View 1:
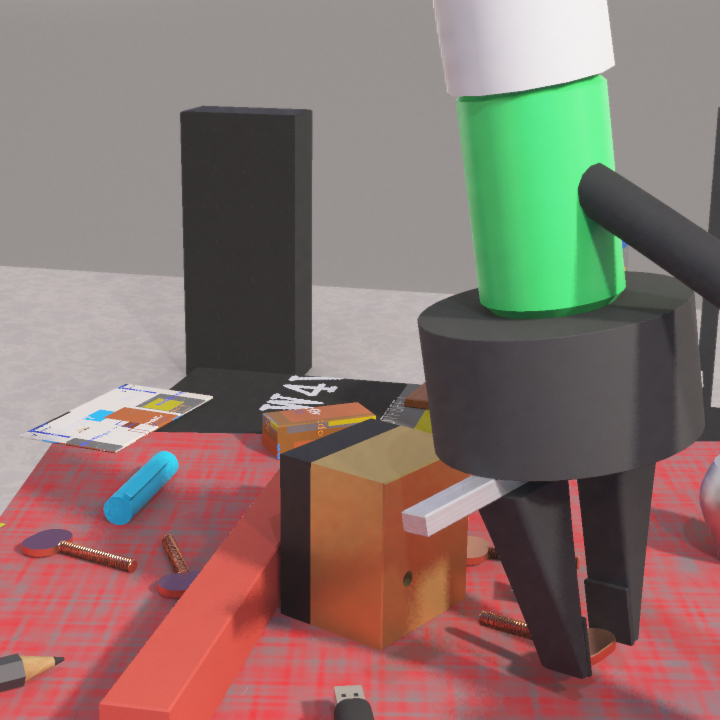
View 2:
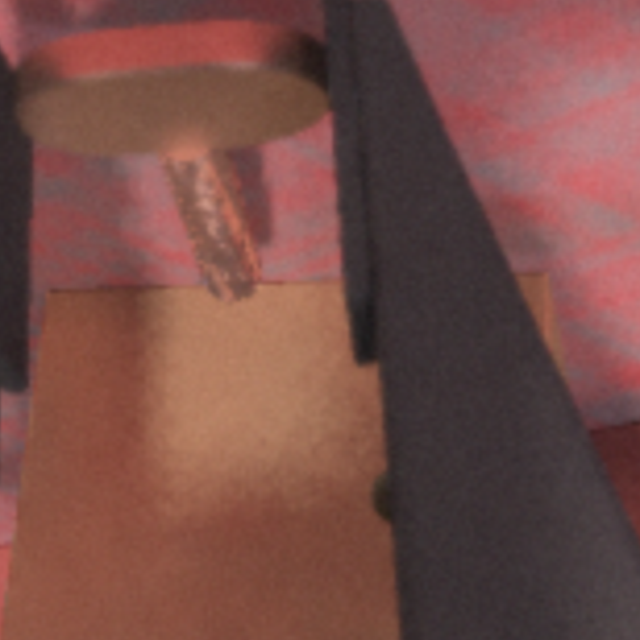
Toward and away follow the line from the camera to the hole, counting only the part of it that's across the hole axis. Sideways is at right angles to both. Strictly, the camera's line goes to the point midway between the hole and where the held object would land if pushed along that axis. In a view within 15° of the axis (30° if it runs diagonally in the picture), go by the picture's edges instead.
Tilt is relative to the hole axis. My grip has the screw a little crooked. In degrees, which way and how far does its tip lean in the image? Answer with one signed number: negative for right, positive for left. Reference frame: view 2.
3°

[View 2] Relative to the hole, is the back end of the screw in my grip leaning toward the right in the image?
Yes

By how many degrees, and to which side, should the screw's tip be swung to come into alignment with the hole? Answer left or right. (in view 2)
3 degrees, right

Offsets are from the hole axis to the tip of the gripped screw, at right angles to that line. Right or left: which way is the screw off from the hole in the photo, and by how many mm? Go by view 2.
Left, 5 mm

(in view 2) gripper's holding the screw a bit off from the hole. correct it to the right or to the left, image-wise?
to the right

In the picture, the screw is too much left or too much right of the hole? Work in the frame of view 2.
Too much left

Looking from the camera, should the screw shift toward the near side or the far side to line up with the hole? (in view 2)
Near side

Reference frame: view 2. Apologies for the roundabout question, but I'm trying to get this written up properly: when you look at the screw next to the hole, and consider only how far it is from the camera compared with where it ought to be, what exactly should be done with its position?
Move it closer to the camera

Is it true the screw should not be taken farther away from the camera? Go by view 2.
Yes

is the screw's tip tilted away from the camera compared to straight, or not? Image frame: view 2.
yes

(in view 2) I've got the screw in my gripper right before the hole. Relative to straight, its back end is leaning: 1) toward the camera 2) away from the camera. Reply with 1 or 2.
1
